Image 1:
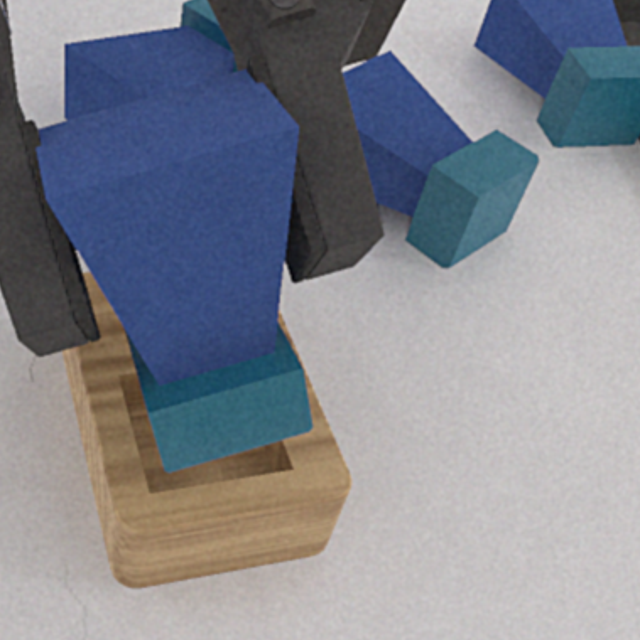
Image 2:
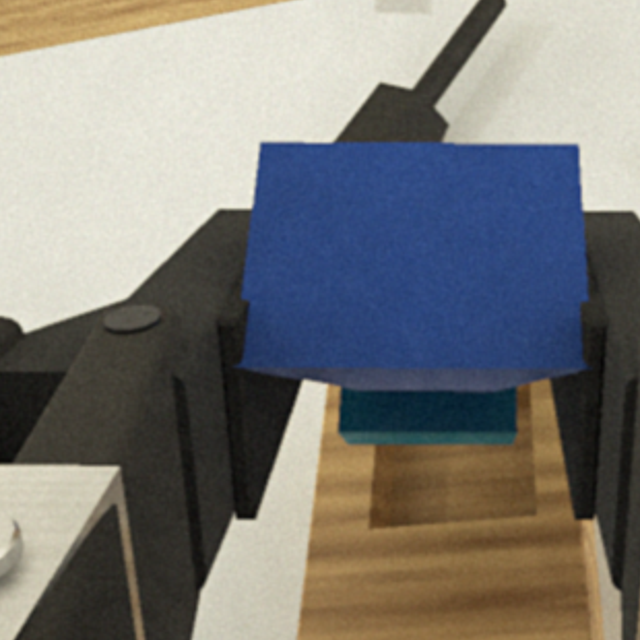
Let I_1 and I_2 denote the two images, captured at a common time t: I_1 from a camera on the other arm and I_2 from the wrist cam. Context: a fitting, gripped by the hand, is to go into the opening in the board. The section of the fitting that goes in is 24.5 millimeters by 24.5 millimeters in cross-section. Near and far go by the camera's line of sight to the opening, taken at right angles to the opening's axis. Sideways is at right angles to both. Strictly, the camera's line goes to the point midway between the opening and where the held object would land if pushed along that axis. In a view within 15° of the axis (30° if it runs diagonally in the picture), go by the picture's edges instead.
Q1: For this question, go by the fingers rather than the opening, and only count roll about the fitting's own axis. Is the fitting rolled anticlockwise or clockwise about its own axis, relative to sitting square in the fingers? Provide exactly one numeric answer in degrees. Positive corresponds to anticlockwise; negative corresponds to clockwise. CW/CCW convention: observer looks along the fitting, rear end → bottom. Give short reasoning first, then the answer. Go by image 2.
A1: Across its bottom, its midline runs from (357, 364) to (507, 365)
Square in the fingers, that would run from (357, 364) to (507, 365)
So it's rolled about 0°
Final answer: 0
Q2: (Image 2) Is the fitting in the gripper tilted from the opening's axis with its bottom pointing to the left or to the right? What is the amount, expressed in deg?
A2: left, 4 degrees
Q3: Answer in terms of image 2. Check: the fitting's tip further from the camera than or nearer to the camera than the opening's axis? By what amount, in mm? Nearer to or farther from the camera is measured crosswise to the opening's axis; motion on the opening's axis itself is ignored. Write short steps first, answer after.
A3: Image 2: bottom at (432, 364), opening at (452, 440)
Image 1: bottom at (222, 407), opening at (202, 420)
Let g be the gap along the axis, d the offset away from image 2's camera, and s the offset to the right in image 2
s ≈ 2.9 mm
In image 2 it looks 11.3 mm out along the axis: 0.47 g + 0.88 d - 0.02 s = 11.3
In image 1 it looks 2.8 mm out along the axis: 0.59 g - 0.51 d - 0.63 s = 2.8
Solving: g = 13.0 mm, d = 6.0 mm
Final answer: further, 6.0 mm
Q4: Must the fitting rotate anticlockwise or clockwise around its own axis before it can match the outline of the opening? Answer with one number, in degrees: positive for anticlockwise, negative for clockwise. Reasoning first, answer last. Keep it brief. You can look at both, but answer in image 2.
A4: Across its bottom, its midline runs from (357, 364) to (507, 365)
Matched to the opening, that would run from (357, 367) to (506, 362)
So it's rolled about 2° clockwise
Final answer: 2
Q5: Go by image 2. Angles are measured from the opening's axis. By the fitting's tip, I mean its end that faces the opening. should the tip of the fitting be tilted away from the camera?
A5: no
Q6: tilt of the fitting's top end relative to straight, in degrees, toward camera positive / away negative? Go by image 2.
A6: +21°
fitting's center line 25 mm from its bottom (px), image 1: (193, 287)
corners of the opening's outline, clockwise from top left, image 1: (117, 375), (249, 356), (293, 469), (149, 493)
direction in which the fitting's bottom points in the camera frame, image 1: [0.23, 0.81, 0.55]
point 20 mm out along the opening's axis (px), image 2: (419, 382)
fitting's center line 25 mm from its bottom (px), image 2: (426, 321)
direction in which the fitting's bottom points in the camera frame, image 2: [-0.01, 0.41, 0.91]
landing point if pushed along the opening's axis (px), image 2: (452, 402)
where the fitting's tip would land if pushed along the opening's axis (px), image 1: (213, 450)
